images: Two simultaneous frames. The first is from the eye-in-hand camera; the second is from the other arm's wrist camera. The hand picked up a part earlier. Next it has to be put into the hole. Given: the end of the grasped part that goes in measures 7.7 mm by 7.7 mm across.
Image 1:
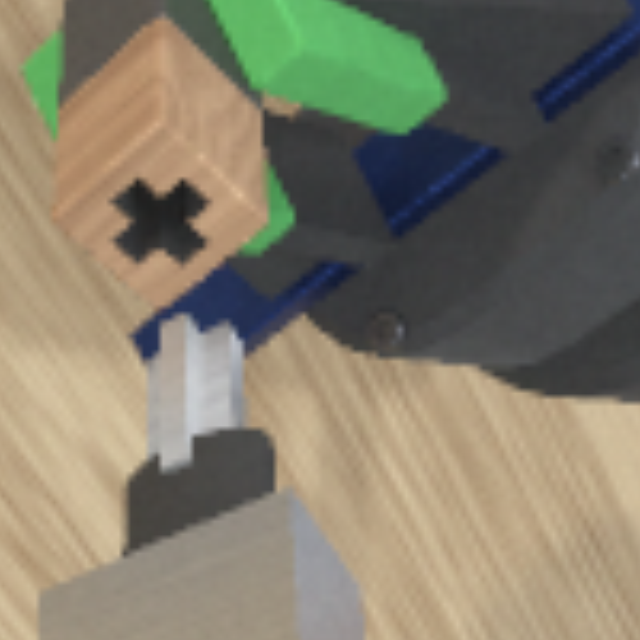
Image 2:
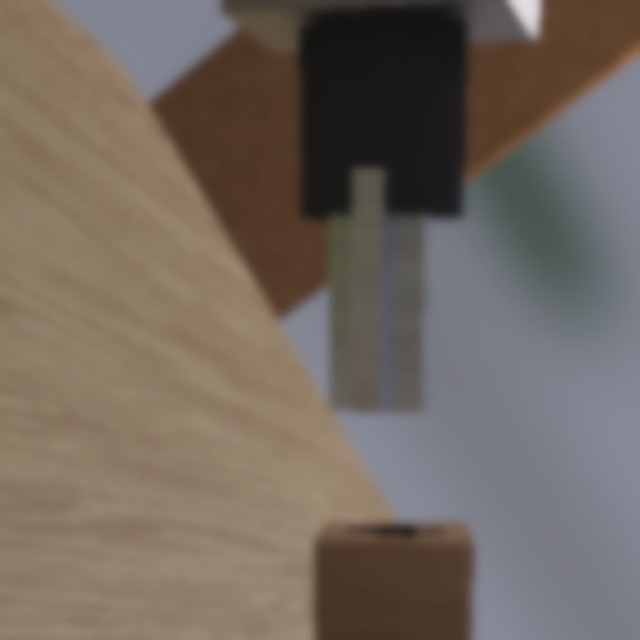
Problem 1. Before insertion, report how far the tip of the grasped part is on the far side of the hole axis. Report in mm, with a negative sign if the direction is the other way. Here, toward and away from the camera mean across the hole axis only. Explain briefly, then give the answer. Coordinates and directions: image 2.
Image 2: leading end at (379, 411), hole at (395, 530)
Image 1: leading end at (195, 349), hole at (160, 222)
Let g be the gap along the axis, d the offset away from image 2's camera, and s the offset to the right in image 2
s ≈ -1.5 mm
In image 2 it looks 9.6 mm out along the axis: 0.99 g + 0.12 d = 9.6
In image 1 it looks 2.9 mm across the axis (right is positive): -0.71 d + 0.7 s = 2.9
Solving: g = 10.4 mm, d = -5.6 mm
Answer: -5.6

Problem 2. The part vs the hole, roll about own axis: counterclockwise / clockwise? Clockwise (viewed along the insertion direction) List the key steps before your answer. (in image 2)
Across its leading end, its midline runs from (334, 410) to (424, 412)
Matched to the hole, that would run from (332, 410) to (426, 412)
So it's rolled about 14° clockwise
Answer: clockwise

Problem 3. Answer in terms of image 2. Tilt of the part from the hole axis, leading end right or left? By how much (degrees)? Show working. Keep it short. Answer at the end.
Leading end at (379, 411)
20 mm back along its center line: (381, 142)
If it were straight, that would be at (381, 142)
The difference has a component of 0.0 px right
At about 12.94 px/mm, that's 0.0 / 12.94 = 0.0 mm
Its rear end leans asin(0.0 / 20) = 0° that way
Answer: 0°

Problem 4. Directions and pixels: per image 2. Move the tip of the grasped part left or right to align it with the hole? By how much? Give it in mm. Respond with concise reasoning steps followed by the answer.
Leading end at (379, 411), hole at (395, 530)
Gap along the axis ≈ 10.3 mm
Pushed straight in, it lands at (377, 538)
Its miss has a component of 17.8 px left
Scale that way ≈ 11.53 px/mm
Offset = 17.8 / 11.53 = 1.5 mm
Answer: right, 1.5 mm
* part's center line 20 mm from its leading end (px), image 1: (198, 516)
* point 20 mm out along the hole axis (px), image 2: (399, 289)
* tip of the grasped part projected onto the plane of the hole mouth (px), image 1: (193, 272)

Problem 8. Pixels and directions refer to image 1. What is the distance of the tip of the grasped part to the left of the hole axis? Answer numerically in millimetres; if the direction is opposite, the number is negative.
-2.8
